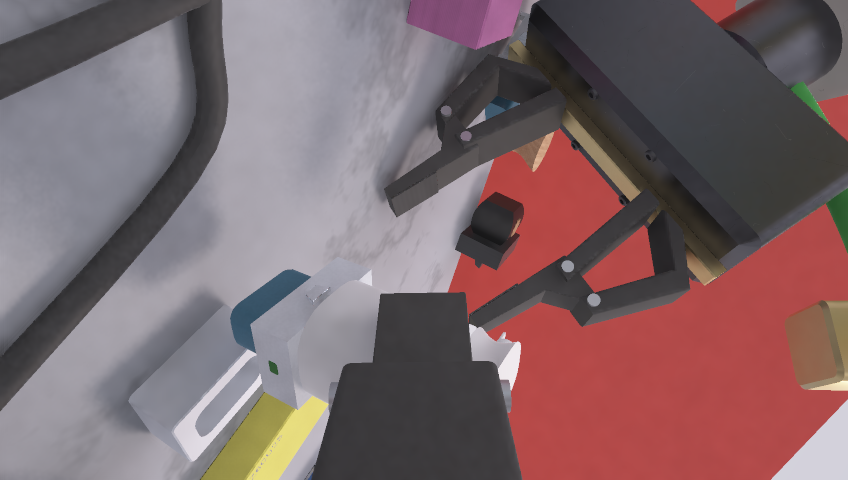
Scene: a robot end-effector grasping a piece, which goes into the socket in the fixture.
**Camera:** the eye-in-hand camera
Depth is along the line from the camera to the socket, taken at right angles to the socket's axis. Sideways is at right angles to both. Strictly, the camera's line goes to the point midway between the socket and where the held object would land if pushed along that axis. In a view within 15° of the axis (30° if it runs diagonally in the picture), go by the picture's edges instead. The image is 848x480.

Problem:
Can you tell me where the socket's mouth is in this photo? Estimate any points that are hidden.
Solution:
[230, 395]
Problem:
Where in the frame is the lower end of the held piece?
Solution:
[264, 304]
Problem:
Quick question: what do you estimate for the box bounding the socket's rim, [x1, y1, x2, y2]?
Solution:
[192, 350, 263, 441]
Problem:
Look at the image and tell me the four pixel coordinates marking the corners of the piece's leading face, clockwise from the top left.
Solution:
[227, 310], [291, 264], [296, 298], [236, 346]
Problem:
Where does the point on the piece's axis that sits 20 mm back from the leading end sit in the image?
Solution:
[323, 331]
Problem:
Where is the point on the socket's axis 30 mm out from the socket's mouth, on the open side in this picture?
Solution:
[315, 452]
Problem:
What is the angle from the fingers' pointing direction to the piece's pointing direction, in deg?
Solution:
59
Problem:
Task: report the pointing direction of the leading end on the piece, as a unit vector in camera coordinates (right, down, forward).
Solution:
[-0.86, -0.27, 0.43]
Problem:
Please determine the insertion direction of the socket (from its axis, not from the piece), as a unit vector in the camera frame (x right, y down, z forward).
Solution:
[-0.86, -0.43, 0.28]
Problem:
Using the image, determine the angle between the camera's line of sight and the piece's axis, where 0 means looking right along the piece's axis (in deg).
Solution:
52
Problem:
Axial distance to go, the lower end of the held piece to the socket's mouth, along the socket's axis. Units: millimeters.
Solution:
1.8 mm
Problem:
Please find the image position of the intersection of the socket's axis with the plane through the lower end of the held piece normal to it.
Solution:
[235, 398]
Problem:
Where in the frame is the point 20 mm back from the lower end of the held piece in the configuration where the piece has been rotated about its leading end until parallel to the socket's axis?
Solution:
[325, 341]
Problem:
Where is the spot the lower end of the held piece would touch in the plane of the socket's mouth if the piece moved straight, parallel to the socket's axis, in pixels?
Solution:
[259, 301]
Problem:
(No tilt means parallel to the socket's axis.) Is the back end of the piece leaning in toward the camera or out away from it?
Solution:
toward
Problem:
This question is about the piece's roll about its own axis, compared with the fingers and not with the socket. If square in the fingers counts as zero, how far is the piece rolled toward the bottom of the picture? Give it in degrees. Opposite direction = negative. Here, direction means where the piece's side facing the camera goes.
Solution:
-3
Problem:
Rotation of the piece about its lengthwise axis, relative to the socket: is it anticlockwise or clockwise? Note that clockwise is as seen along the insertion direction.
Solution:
Clockwise
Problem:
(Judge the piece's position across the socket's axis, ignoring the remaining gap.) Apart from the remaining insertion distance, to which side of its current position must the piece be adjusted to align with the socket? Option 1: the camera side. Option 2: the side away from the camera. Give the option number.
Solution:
2
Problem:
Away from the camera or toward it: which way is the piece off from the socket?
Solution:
toward
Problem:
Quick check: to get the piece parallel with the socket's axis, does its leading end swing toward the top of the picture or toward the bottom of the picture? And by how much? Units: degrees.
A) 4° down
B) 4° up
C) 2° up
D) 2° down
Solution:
B
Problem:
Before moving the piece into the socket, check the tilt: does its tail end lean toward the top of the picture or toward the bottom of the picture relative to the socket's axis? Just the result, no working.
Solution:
Up
